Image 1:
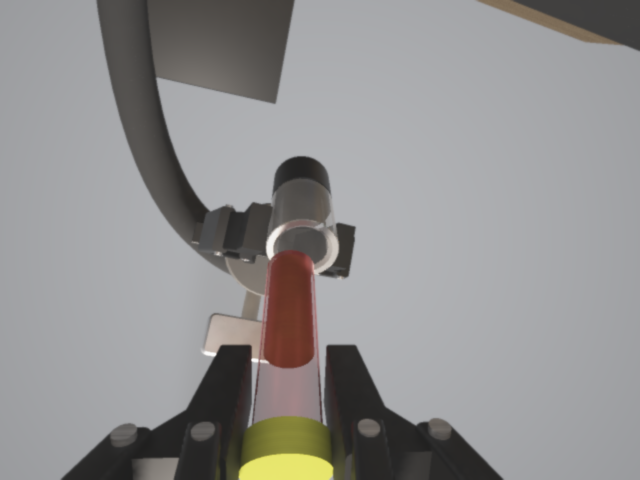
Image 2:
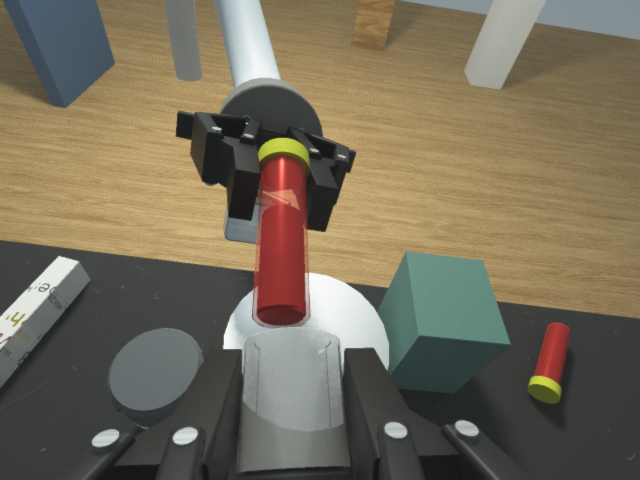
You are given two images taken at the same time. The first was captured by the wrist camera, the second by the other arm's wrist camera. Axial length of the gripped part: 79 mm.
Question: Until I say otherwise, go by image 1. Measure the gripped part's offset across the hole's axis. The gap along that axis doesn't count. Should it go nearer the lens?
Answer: Yes
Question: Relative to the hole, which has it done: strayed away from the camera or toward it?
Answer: away
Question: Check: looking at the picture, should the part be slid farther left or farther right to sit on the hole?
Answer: Farther right
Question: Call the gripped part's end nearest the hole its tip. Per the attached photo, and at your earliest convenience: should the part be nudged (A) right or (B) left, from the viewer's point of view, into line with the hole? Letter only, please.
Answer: A
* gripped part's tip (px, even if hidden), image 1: (290, 266)
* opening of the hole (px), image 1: (302, 249)
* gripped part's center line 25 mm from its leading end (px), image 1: (289, 310)
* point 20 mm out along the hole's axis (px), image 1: (303, 281)
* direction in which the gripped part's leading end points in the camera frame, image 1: [-0.05, -0.60, 0.80]
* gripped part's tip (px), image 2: (281, 319)
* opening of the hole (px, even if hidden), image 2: (292, 343)
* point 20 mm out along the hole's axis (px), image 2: (292, 290)
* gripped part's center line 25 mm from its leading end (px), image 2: (282, 257)
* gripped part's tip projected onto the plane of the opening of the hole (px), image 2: (281, 338)
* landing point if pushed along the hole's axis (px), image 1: (291, 256)
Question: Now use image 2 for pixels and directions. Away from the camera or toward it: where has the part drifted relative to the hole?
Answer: Toward it
